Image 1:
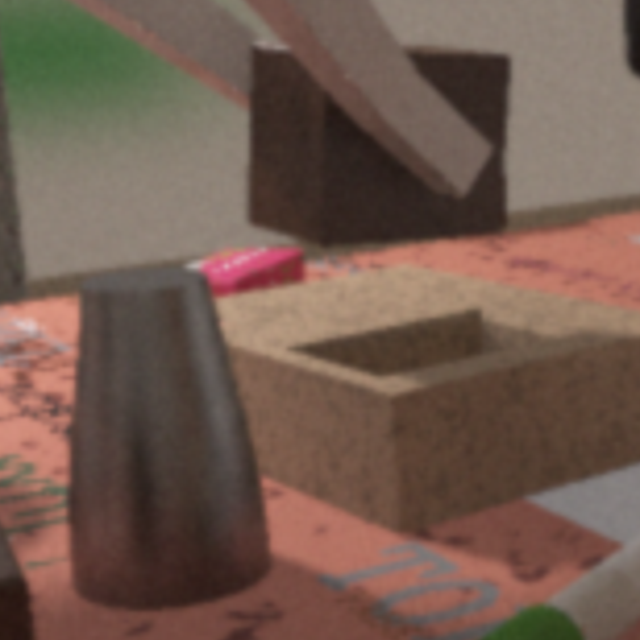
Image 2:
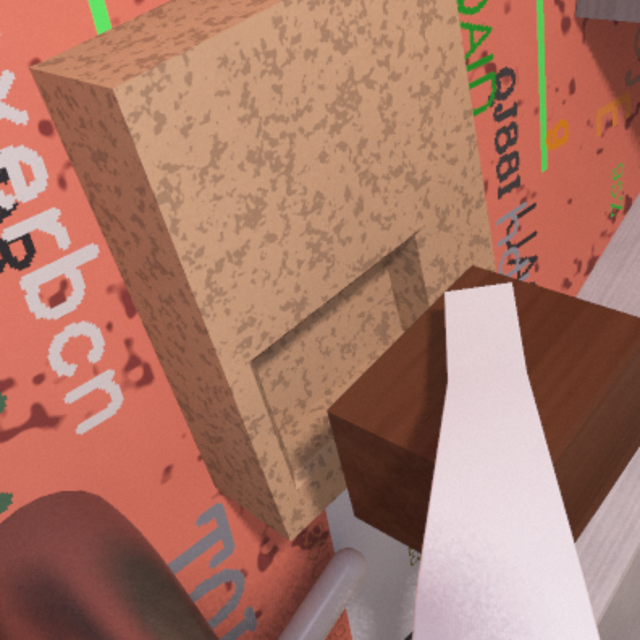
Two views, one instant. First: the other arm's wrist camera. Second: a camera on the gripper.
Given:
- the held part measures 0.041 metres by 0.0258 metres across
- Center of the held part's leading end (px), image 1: [374, 231]
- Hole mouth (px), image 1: [436, 339]
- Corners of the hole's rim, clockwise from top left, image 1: [296, 348], [480, 310], [574, 331], [384, 374]
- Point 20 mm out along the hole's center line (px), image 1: [430, 237]
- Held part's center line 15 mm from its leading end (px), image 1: [377, 152]
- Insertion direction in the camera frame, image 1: [0.05, 0.97, 0.24]
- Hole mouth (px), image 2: [362, 355]
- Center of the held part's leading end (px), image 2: [411, 386]
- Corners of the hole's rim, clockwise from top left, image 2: [260, 364], [422, 237], [444, 347], [300, 477]
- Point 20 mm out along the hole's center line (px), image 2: [438, 390]
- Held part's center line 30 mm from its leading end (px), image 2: [566, 452]
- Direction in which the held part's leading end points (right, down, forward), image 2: [-0.77, -0.28, 0.58]
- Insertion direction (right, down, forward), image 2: [-0.70, -0.28, 0.66]
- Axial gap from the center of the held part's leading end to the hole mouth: 22 mm
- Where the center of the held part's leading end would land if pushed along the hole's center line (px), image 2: [327, 346]
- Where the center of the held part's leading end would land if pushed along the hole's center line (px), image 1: [381, 340]

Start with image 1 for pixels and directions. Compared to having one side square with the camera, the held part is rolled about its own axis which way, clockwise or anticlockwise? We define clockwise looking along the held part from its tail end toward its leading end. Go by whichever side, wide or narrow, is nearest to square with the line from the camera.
Anticlockwise

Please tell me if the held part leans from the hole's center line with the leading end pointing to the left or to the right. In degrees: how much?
Left, 6 degrees

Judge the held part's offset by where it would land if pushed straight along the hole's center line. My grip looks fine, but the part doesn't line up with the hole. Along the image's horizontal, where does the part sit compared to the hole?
To the left of it.

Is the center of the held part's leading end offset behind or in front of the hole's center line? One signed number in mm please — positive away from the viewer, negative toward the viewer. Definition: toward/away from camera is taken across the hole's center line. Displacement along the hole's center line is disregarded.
2

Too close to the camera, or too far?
Too far.

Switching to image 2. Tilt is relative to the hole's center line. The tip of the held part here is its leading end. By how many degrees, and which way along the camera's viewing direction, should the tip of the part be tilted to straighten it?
6° away from the camera
